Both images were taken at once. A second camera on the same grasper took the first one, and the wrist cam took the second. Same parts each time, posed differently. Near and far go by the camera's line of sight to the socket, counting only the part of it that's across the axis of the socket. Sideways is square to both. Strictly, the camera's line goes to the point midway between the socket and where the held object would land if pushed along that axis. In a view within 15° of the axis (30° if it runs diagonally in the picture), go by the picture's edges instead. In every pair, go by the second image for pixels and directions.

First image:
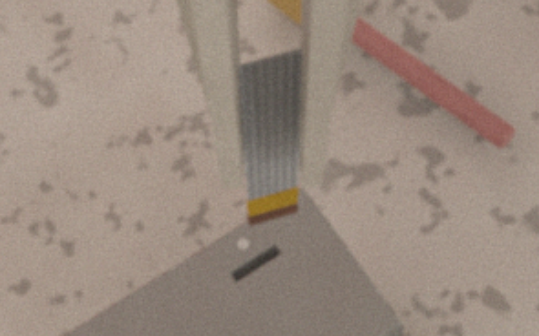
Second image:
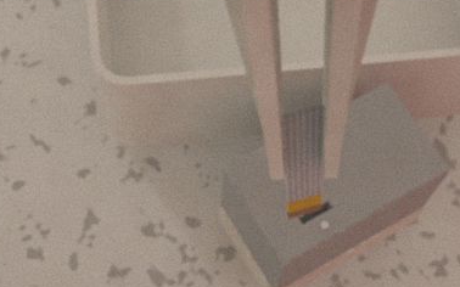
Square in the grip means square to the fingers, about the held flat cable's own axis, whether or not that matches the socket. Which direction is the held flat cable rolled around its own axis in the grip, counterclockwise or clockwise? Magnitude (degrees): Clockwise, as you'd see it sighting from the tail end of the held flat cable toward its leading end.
Counterclockwise, 17°
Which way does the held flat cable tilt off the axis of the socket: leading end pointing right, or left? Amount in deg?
Right, 7°
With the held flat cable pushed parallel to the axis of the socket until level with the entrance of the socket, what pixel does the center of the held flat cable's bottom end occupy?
(299, 225)
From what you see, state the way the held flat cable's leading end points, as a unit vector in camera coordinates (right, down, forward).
[0.02, 0.42, 0.91]

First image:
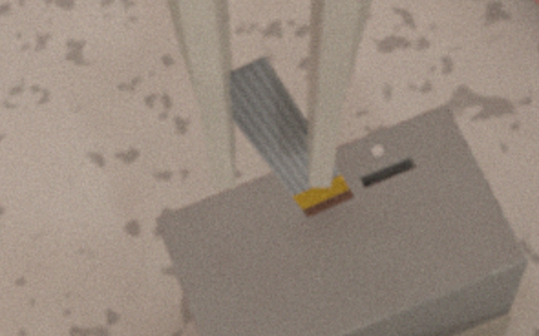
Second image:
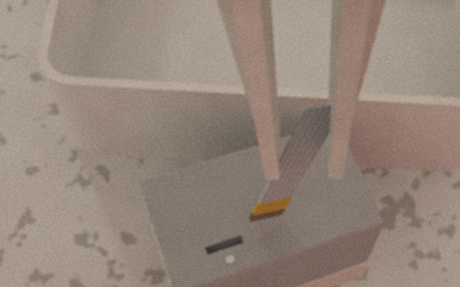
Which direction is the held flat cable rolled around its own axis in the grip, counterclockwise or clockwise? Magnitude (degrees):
Counterclockwise, 19°
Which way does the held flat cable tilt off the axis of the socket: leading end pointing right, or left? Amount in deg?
Left, 11°
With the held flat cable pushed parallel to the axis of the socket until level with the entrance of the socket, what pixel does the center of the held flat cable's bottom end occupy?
(265, 220)
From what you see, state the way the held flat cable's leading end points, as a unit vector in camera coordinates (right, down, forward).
[-0.26, 0.45, 0.85]

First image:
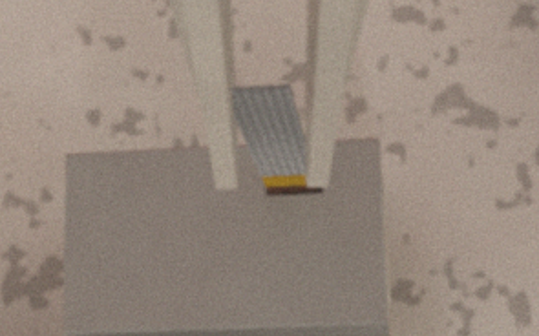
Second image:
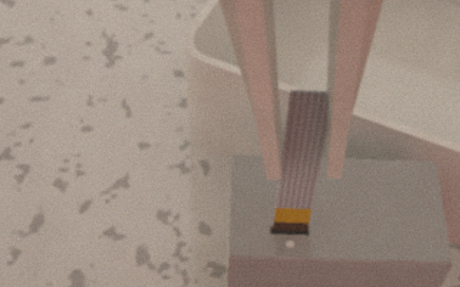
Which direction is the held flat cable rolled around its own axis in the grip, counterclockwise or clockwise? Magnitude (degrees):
0°
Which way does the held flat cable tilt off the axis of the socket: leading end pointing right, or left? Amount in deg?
0°
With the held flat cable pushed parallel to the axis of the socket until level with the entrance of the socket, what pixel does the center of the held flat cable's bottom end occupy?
(290, 229)
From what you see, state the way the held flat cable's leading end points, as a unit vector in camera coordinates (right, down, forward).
[-0.09, 0.57, 0.82]

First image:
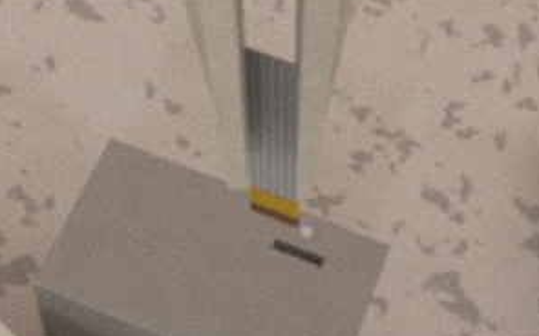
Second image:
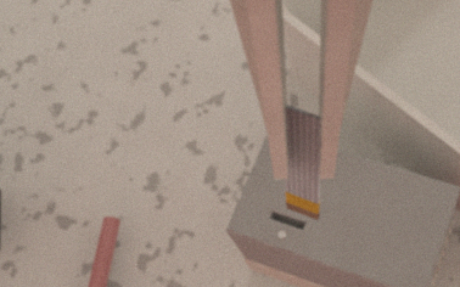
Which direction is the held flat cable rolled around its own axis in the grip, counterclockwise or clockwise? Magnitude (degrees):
Clockwise, 23°
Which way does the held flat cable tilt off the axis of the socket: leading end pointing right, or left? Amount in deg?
Left, 7°
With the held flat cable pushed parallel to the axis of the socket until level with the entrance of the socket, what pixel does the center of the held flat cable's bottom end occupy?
(307, 224)
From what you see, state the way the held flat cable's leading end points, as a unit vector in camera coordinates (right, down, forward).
[0.02, 0.42, 0.91]
